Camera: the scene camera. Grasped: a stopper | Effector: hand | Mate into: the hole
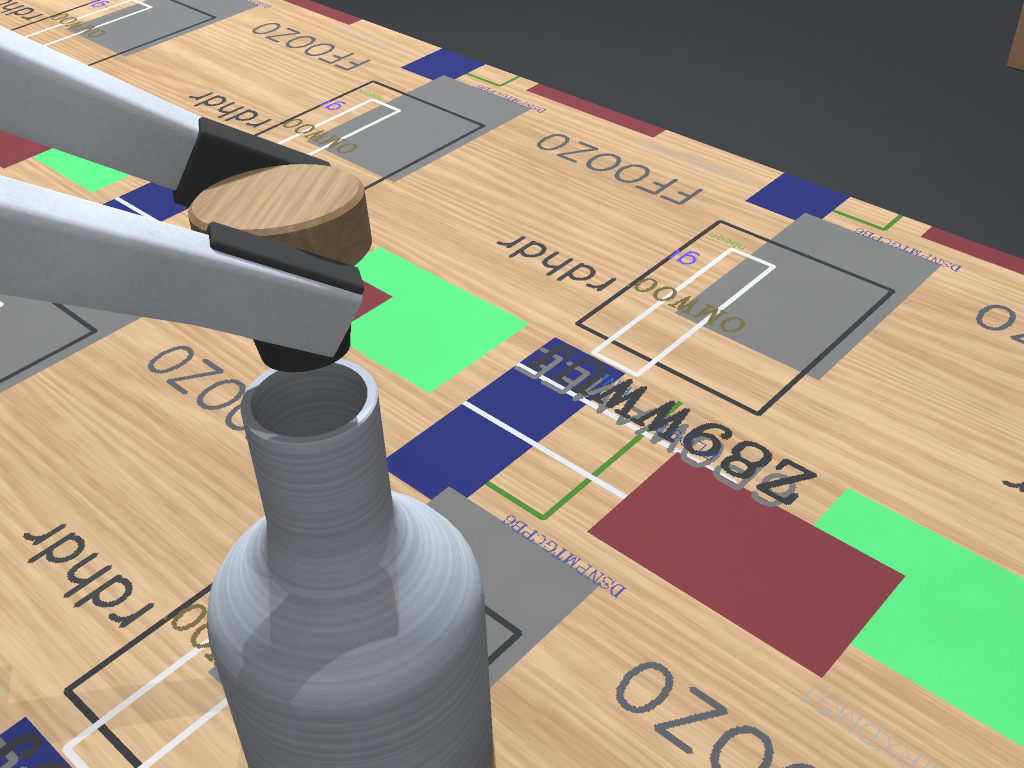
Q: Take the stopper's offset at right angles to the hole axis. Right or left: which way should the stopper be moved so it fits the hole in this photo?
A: left
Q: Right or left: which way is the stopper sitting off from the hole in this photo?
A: right
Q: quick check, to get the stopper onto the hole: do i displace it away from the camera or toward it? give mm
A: toward the camera, 5.0 mm
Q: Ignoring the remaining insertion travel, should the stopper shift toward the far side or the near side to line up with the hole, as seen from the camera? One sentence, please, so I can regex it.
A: It should shift toward the near side.
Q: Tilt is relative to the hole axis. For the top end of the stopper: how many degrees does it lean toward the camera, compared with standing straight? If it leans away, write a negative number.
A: -8°
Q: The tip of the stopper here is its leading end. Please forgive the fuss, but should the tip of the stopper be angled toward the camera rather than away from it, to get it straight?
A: No
